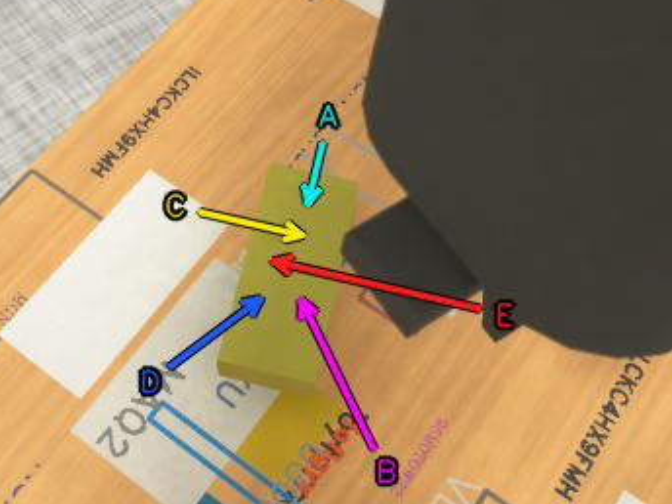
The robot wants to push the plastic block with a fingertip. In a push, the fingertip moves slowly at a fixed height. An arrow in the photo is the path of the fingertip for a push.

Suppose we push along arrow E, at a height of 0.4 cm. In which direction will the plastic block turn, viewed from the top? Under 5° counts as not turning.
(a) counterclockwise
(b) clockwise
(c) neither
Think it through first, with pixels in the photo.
The push goes from [479, 308] to [274, 261].
In the photo, it goes mostly left.
The center of mass is at [290, 276]. Projected to the push's height, it's at [289, 280].
The push's line passes above the center of mass.
Pushing left, above the center of mass, turns it counterclockwise.
Answer: a
